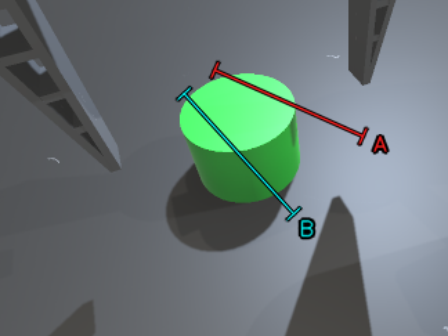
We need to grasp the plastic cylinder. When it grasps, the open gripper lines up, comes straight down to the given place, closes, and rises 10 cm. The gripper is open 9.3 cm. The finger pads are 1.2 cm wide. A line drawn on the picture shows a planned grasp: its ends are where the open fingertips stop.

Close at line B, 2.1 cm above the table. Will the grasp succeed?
Yes
